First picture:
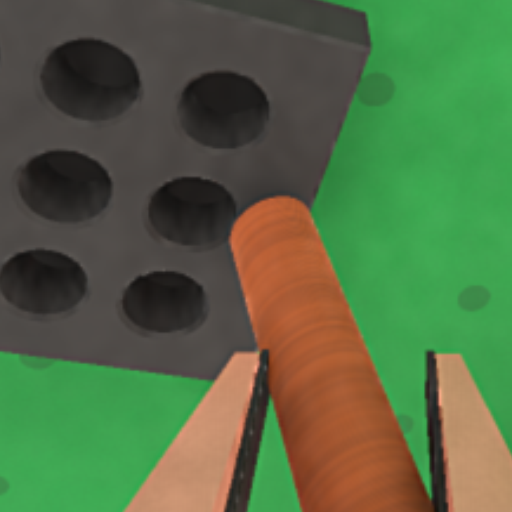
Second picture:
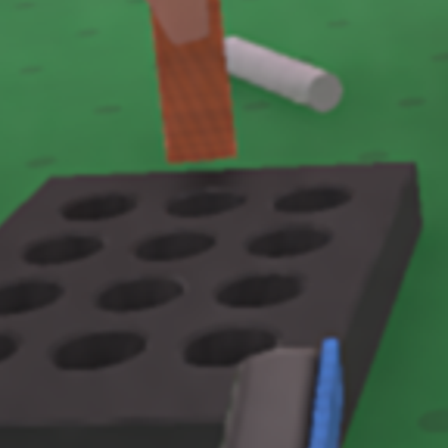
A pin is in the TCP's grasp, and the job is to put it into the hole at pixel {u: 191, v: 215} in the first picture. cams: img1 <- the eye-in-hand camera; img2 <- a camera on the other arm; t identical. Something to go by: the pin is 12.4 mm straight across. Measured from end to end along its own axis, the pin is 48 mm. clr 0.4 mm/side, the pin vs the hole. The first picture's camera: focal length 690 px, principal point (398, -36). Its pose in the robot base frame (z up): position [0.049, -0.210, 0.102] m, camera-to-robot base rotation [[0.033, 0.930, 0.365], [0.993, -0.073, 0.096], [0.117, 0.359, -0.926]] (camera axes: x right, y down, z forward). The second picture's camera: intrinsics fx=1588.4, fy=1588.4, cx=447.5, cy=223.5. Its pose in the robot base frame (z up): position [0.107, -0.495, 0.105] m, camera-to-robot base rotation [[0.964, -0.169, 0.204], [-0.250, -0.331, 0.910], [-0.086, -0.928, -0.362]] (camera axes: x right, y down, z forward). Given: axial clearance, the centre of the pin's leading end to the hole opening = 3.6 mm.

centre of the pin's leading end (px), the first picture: (271, 230)
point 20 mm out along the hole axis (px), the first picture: (166, 324)
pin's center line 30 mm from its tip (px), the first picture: (333, 411)
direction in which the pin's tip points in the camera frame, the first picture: [-0.39, -0.38, 0.84]
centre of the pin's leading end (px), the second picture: (202, 159)
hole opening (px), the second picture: (204, 201)
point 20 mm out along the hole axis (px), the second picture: (187, 90)
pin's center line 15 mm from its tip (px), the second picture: (193, 76)
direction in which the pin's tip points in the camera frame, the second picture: [0.10, 0.99, 0.08]
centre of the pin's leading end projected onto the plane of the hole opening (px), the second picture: (205, 178)
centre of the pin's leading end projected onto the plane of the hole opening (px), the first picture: (272, 214)
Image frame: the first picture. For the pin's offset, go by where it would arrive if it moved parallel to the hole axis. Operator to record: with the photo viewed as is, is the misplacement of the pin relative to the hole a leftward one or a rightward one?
Rightward
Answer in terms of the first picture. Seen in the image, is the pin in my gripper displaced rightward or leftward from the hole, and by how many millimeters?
Rightward, 12.2 mm
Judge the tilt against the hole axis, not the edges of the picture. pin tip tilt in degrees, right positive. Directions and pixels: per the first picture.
-17
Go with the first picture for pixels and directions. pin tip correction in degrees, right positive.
17
